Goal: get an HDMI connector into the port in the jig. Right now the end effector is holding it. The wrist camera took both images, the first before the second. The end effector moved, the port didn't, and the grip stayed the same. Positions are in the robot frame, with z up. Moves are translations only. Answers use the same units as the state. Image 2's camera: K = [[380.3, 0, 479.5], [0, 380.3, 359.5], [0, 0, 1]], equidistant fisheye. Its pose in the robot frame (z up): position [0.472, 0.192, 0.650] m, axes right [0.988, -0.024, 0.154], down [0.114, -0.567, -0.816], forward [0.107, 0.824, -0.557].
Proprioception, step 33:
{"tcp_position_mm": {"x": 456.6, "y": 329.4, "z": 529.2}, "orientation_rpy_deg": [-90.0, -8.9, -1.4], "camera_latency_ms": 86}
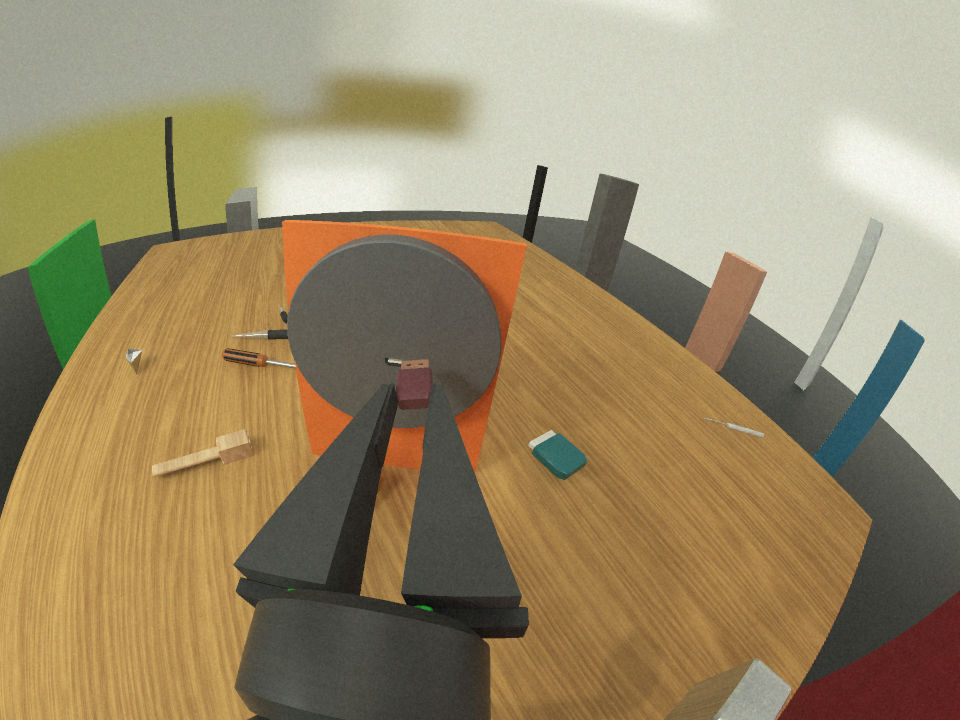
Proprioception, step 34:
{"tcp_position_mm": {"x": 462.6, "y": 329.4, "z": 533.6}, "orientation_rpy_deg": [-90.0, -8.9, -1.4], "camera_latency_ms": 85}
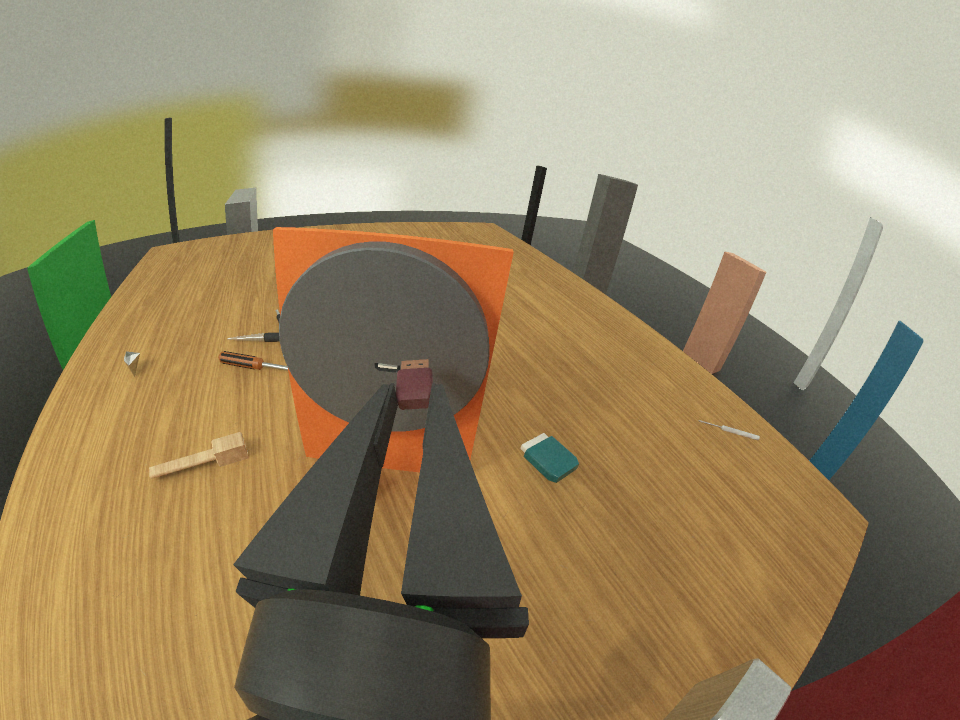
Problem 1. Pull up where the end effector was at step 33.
{"x": 456.6, "y": 329.4, "z": 529.2}

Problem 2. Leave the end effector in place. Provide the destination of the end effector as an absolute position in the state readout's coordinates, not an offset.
{"x": 462.6, "y": 329.4, "z": 533.6}

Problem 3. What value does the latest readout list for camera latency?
85 ms
